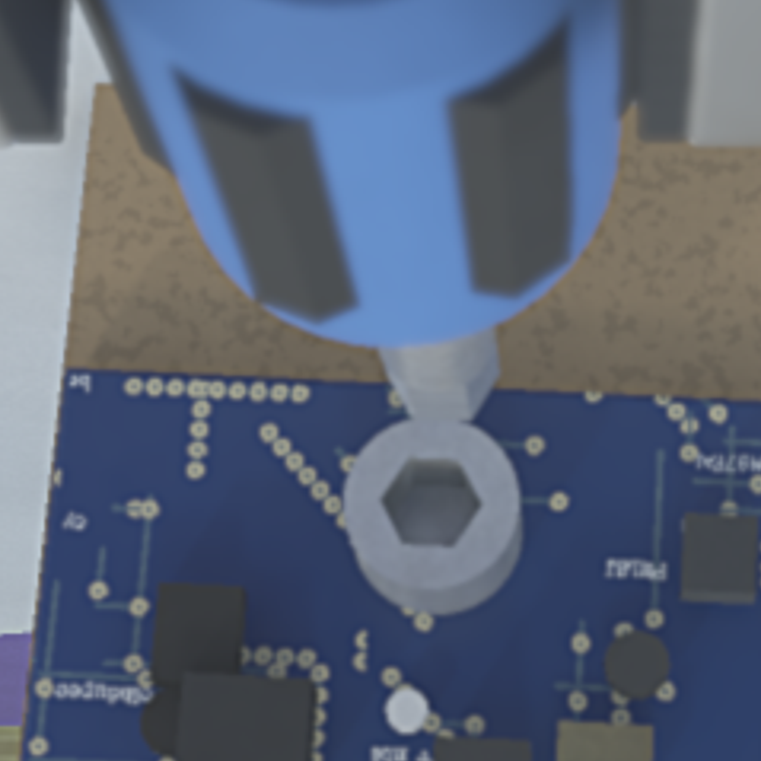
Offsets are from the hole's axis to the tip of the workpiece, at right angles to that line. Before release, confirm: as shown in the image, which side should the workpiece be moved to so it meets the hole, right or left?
Left
